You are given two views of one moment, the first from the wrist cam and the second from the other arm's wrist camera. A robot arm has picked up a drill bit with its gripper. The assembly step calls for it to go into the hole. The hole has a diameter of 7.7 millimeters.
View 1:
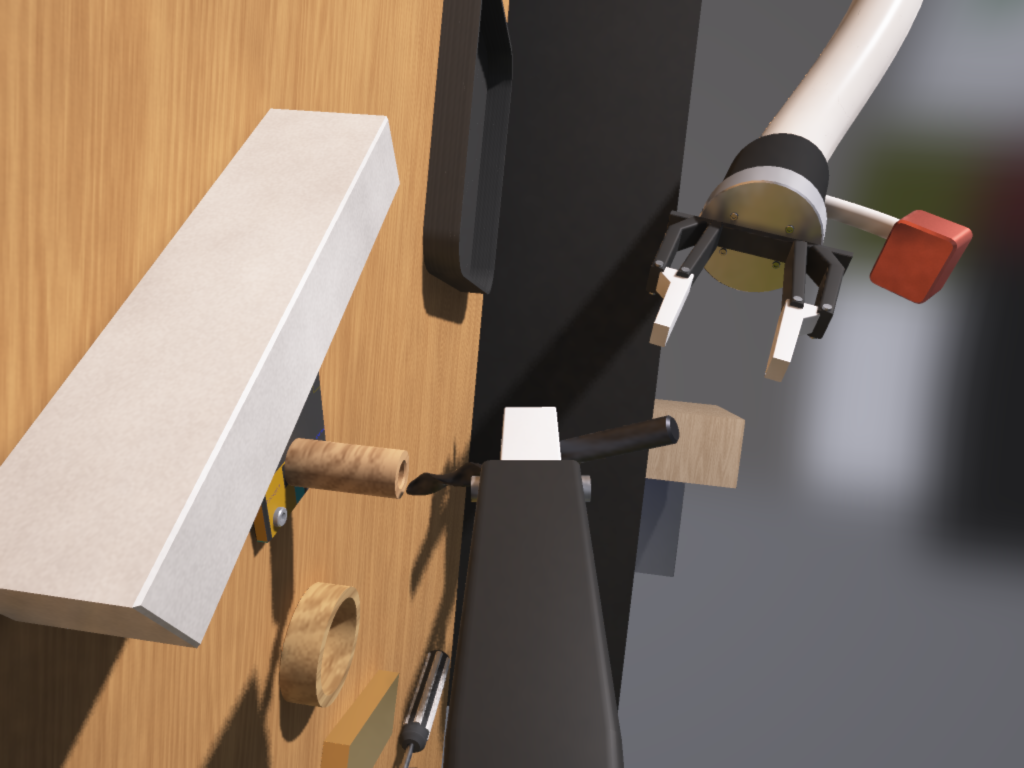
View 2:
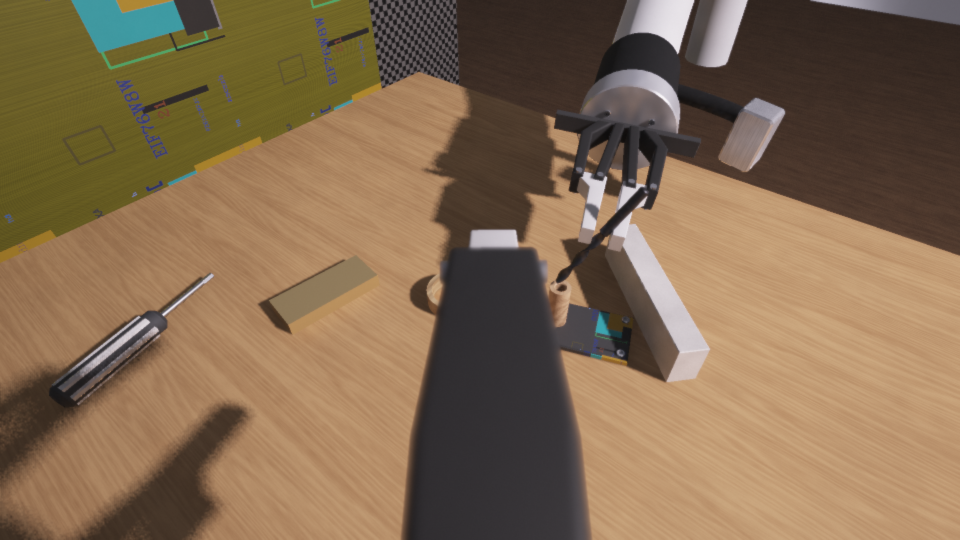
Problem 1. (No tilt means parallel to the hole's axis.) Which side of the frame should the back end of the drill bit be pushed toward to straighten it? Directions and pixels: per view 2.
Left
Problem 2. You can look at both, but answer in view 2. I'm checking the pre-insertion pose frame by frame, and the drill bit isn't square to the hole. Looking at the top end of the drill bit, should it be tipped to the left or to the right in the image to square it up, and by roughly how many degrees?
To the left, about 32°
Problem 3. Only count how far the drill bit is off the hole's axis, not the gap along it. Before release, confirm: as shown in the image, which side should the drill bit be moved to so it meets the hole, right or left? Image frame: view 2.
Right
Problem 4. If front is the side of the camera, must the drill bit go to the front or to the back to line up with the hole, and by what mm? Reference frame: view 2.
To the front, 1.8 mm.
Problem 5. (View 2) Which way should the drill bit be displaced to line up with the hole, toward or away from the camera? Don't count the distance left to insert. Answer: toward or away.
toward
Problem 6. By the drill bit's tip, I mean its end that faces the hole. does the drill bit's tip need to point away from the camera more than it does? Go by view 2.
yes
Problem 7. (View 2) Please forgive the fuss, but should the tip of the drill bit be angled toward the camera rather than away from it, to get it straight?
No
